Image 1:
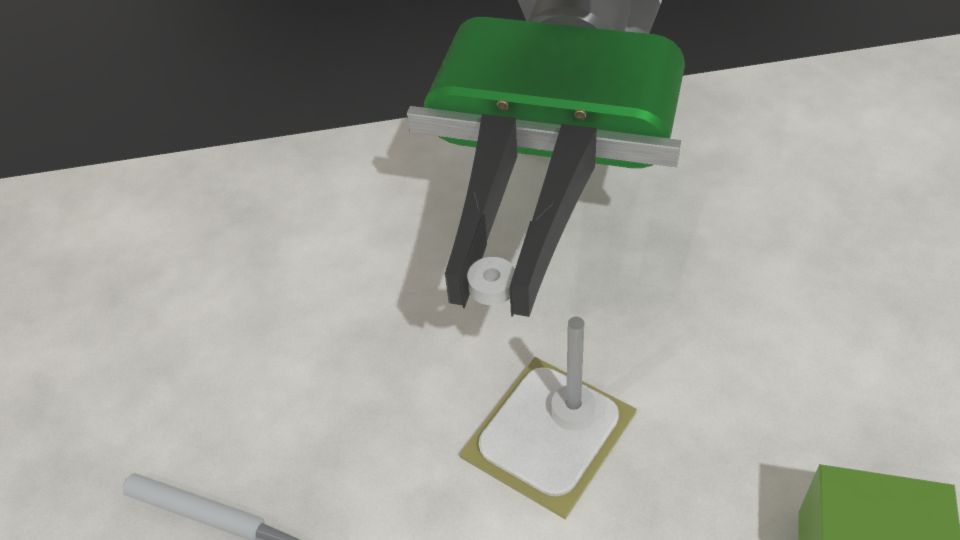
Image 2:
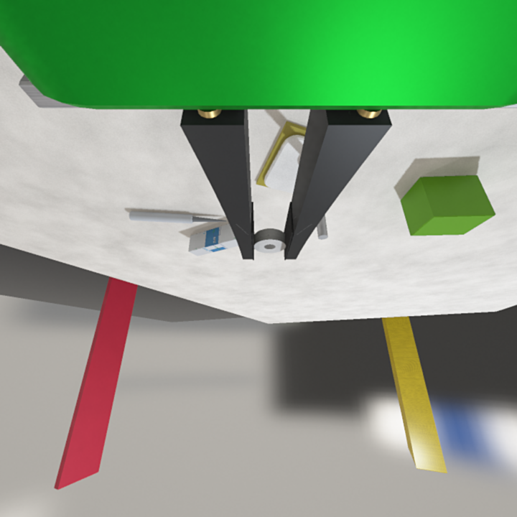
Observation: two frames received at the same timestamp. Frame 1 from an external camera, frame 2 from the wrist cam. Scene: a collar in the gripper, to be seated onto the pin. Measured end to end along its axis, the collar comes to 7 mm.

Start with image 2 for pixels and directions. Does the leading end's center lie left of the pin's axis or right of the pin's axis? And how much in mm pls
Left, 32.0 mm
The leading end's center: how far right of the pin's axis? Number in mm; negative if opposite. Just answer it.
-32.0
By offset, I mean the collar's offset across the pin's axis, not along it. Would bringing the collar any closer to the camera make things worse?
Yes
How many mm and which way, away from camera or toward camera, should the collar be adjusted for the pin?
14.1 mm away from the camera.
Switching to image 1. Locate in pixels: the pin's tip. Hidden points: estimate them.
[576, 323]
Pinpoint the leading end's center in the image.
[492, 287]
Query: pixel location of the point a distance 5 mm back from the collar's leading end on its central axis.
[491, 278]
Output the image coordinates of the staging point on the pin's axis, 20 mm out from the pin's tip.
[577, 288]
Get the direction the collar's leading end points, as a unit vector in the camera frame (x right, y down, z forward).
[0.06, 0.65, 0.75]
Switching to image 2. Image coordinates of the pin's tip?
[323, 237]
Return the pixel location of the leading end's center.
[269, 235]
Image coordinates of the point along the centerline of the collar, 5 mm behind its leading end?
[269, 243]
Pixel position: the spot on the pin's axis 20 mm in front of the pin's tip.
[326, 267]
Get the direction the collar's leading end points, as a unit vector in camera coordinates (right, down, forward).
[0.00, -0.92, 0.38]
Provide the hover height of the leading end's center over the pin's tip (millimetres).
3.1 mm
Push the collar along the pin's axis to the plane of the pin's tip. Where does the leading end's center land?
[269, 231]
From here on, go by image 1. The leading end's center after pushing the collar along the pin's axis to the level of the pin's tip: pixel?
[492, 292]
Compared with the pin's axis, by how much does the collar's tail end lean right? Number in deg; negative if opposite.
0
